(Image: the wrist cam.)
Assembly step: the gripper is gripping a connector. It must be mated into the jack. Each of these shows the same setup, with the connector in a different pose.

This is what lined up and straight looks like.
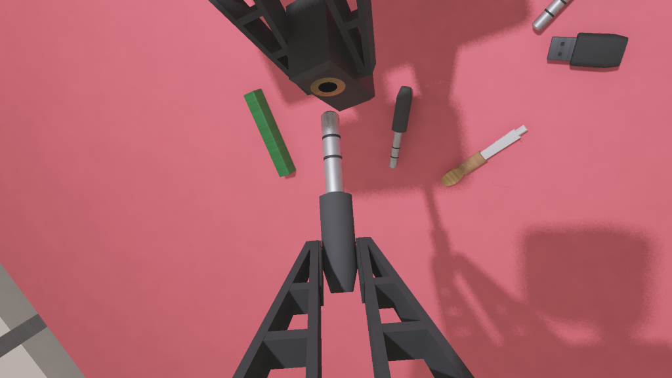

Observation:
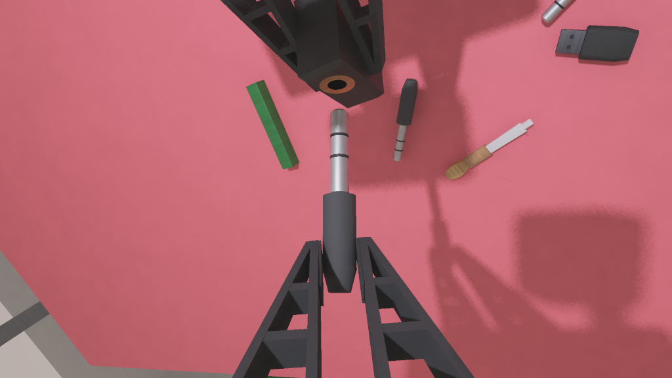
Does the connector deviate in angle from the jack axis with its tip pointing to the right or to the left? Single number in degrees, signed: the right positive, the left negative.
+4
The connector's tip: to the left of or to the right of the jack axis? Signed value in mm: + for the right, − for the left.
0.0
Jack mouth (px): [337, 84]
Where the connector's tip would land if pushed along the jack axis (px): [337, 84]
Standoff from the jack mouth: 10.1 mm
